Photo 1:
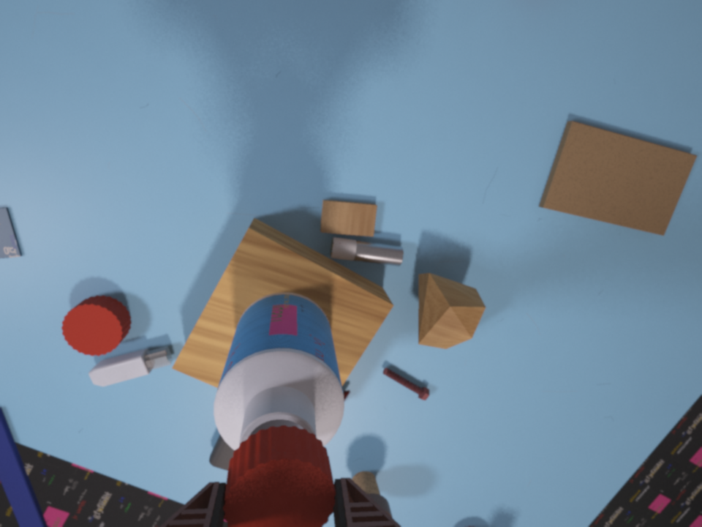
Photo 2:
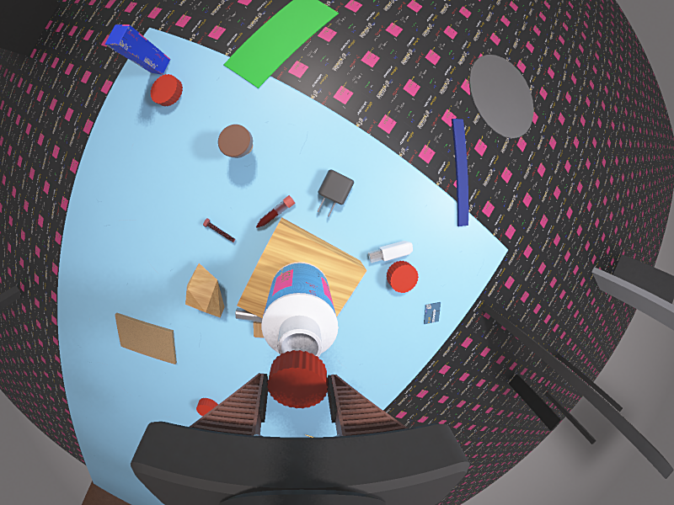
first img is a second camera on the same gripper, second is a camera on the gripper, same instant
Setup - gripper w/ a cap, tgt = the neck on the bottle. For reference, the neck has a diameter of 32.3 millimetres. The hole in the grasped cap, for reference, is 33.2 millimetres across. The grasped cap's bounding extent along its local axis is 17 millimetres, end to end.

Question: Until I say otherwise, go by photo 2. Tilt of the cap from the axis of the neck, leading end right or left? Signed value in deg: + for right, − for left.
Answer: 3

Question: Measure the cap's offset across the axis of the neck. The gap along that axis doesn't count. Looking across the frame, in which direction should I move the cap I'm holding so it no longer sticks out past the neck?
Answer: To the right.

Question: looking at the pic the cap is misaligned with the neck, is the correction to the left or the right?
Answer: to the right

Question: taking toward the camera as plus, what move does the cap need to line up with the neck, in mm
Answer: +6 mm

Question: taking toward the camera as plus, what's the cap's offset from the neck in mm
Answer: -6 mm
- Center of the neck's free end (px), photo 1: (278, 446)
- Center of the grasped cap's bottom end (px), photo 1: (279, 468)
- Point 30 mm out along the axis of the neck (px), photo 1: (275, 505)
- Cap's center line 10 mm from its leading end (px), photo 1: (280, 489)
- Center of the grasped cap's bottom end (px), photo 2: (298, 371)
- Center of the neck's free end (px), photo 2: (299, 348)
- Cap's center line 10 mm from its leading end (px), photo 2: (297, 381)
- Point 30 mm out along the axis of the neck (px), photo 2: (300, 376)
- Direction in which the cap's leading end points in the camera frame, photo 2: [-0.07, -0.27, 0.96]
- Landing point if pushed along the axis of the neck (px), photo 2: (298, 354)
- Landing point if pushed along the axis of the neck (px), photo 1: (281, 434)
